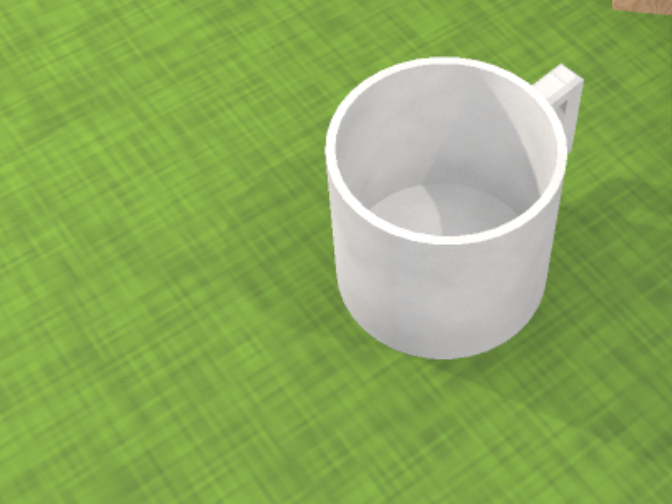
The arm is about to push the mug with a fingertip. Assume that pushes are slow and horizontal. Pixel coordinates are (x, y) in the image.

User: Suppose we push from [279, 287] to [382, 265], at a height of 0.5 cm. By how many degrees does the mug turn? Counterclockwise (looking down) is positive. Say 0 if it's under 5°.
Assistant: 0
